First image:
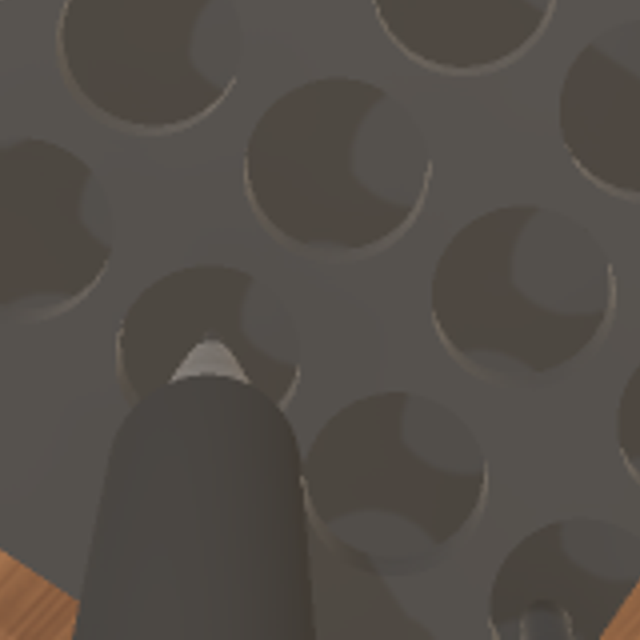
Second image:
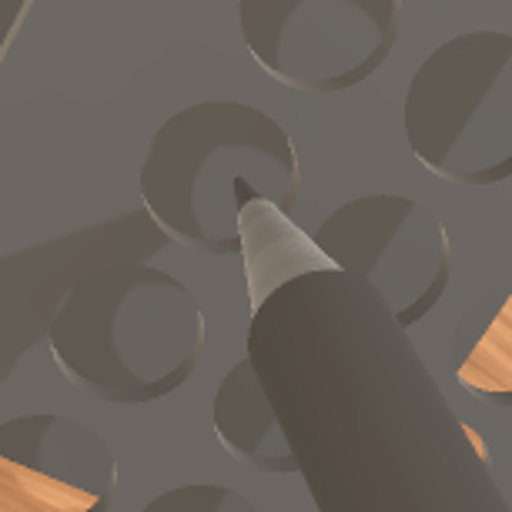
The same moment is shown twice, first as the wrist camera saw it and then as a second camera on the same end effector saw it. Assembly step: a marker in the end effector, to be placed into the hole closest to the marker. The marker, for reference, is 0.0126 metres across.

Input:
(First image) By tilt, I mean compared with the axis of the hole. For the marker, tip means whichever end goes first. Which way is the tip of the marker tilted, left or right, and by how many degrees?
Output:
Left, 3 degrees
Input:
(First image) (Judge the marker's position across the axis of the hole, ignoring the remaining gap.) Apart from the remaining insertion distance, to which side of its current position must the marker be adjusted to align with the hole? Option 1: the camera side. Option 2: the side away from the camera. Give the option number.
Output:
2
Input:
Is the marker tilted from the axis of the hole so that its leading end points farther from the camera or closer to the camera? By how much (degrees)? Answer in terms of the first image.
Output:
Farther, 5 deg
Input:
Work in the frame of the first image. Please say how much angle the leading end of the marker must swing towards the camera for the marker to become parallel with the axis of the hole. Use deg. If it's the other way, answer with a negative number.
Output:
5
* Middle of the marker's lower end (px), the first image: (212, 338)
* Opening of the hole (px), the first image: (208, 357)
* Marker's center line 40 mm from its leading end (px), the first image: (200, 537)
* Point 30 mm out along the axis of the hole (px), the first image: (168, 532)
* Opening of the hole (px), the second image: (221, 179)
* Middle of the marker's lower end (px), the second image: (239, 182)
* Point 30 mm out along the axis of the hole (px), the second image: (276, 318)
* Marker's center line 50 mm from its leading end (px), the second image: (392, 471)
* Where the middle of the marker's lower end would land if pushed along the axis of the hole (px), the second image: (238, 181)
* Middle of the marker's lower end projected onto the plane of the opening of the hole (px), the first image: (212, 337)
